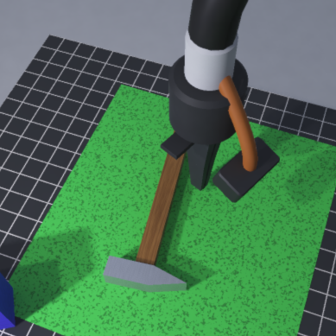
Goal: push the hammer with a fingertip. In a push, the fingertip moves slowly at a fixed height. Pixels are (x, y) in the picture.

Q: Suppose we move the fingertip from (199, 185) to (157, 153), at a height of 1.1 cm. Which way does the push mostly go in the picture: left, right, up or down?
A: left

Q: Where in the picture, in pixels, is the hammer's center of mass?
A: (143, 261)

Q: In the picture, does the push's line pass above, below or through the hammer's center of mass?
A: Above it

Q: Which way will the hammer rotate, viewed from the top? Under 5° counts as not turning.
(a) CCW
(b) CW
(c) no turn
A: a
